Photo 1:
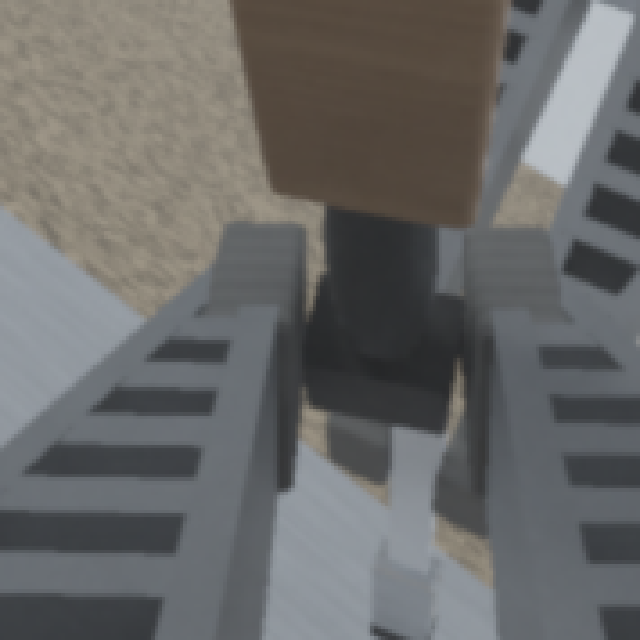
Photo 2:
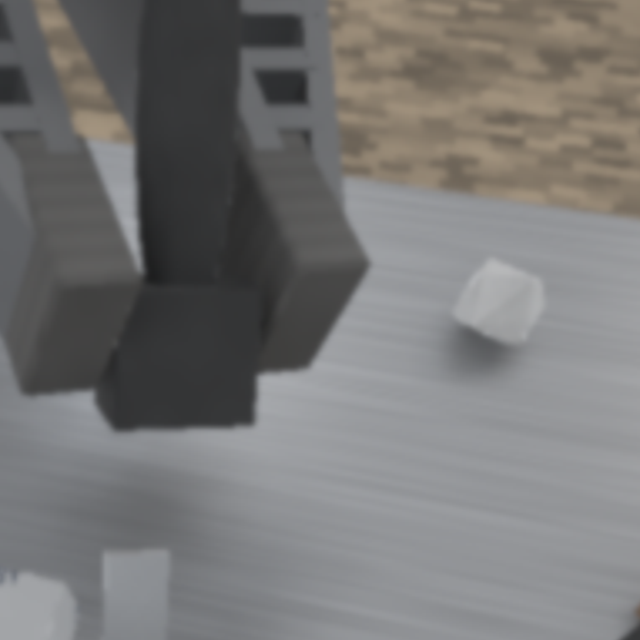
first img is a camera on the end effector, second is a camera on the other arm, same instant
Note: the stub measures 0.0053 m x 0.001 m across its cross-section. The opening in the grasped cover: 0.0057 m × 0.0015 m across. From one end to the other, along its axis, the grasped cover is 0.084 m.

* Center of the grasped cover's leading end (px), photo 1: (384, 377)
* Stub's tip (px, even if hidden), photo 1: (421, 405)
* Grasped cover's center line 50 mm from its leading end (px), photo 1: (375, 83)
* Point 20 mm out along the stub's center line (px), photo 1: (428, 326)
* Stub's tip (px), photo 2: (136, 552)
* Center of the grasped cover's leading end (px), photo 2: (173, 416)
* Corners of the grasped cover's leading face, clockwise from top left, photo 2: (92, 405), (229, 401), (257, 428), (111, 433)
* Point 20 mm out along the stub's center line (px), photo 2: (143, 317)
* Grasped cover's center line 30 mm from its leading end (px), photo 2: (190, 41)
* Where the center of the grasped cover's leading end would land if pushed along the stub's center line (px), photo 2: (168, 542)
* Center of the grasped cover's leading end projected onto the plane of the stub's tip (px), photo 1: (384, 417)
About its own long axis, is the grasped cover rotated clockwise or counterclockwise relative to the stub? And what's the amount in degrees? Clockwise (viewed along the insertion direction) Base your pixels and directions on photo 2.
Counterclockwise, 8°
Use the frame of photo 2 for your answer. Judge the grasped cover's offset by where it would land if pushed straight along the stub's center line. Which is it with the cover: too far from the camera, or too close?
Too far from the camera, 2.5 mm.
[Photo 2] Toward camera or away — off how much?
2.5 mm away from the camera.
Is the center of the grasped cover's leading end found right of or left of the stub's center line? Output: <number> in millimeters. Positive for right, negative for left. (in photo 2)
2.7
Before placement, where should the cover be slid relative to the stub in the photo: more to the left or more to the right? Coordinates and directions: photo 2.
It should be slid more to the left.
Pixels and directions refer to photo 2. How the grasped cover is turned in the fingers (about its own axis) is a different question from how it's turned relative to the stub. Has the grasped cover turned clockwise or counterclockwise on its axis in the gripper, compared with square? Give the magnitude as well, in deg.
Clockwise, 11°
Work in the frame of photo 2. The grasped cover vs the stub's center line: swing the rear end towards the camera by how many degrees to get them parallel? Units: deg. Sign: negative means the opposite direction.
1
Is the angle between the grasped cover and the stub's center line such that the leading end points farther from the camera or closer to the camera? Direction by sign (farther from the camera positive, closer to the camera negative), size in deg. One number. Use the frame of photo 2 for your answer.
-1
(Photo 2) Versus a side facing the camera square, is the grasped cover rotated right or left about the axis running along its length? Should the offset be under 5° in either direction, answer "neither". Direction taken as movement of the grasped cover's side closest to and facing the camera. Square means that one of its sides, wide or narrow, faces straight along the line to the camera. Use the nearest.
Right
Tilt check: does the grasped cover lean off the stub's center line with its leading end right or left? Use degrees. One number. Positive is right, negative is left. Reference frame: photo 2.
-1
